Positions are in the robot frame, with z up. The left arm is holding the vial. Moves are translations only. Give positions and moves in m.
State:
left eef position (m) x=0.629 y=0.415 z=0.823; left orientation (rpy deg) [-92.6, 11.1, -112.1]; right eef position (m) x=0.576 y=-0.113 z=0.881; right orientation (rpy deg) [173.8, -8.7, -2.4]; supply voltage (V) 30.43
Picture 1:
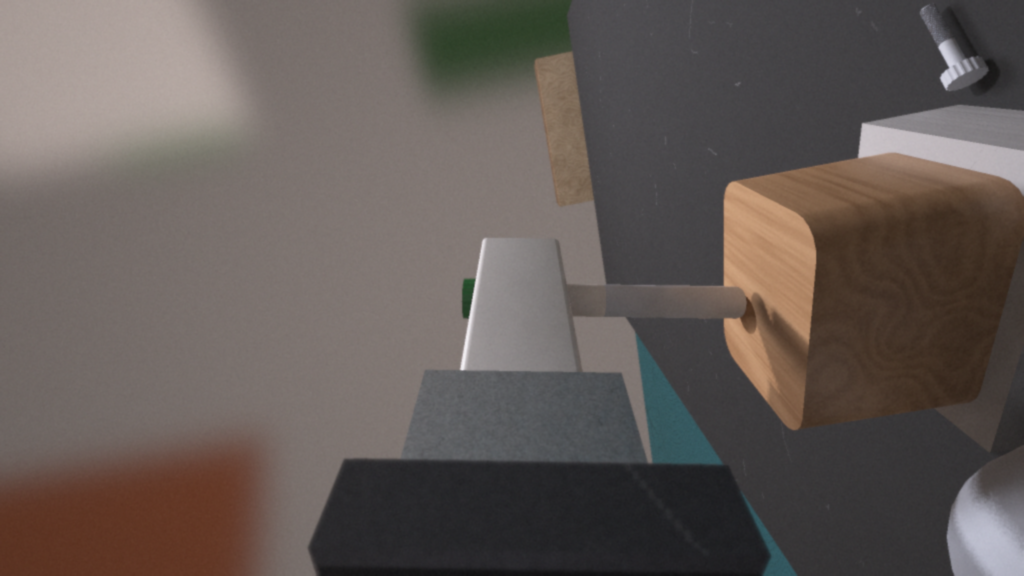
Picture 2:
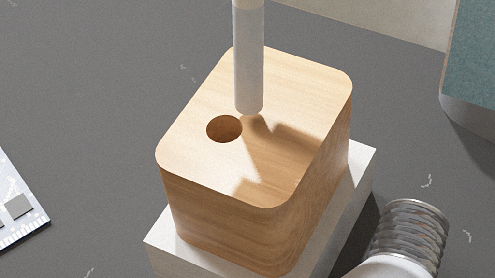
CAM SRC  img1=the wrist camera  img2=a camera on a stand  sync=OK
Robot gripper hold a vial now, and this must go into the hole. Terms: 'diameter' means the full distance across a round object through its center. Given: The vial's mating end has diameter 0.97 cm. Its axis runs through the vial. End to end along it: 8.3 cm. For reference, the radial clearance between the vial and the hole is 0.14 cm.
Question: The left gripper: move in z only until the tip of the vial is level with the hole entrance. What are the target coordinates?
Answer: x=0.629 y=0.415 z=0.818
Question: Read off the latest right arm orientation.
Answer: [173.8, -8.7, -2.4]
